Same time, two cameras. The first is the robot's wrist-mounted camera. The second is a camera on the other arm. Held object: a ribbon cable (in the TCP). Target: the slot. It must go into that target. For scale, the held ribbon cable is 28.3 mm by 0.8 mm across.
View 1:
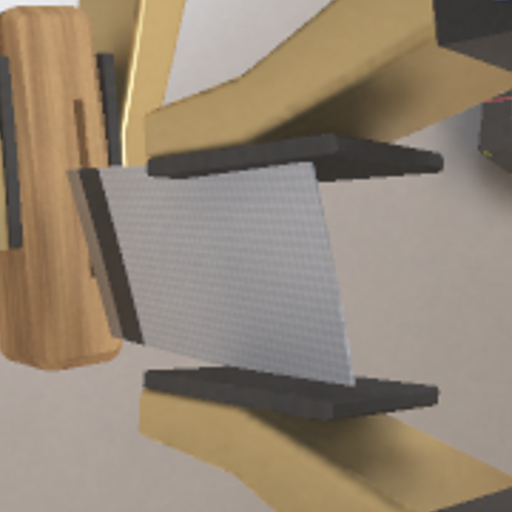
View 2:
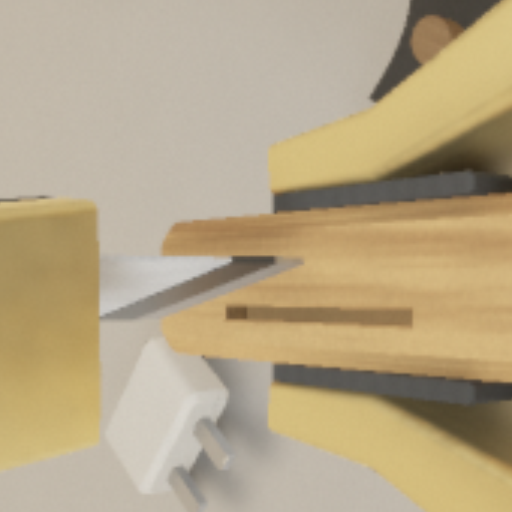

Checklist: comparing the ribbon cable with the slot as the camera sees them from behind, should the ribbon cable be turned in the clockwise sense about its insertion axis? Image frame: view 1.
Yes
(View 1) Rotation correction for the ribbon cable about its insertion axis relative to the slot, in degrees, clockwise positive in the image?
+13.4
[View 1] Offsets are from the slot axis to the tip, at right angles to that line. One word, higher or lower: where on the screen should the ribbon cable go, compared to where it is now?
higher
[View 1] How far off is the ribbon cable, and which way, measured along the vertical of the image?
10.6 mm toward the bottom
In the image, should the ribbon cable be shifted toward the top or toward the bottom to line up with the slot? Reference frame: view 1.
Toward the top
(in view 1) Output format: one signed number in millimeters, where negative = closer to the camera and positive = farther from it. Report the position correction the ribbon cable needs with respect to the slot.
1.9
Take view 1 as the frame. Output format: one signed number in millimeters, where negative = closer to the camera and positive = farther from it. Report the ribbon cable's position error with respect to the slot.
-1.9
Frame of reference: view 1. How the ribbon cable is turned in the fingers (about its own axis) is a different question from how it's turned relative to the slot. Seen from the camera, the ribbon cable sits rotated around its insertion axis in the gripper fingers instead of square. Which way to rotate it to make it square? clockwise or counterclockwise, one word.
clockwise
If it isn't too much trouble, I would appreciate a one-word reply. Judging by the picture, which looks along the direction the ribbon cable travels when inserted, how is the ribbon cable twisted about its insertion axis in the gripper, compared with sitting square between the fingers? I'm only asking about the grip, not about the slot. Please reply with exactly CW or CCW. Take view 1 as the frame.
CCW
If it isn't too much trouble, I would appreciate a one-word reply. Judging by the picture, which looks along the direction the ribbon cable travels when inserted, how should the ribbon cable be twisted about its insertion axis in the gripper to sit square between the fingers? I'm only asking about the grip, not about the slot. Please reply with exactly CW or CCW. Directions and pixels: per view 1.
CW
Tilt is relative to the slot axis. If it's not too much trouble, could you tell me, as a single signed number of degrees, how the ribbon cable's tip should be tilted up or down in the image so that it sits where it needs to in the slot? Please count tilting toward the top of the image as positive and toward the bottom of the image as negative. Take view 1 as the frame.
-2.4°
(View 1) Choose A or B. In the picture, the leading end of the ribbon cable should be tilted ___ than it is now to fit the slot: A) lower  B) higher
A
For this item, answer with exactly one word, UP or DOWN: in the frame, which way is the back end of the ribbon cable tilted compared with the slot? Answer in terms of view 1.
DOWN
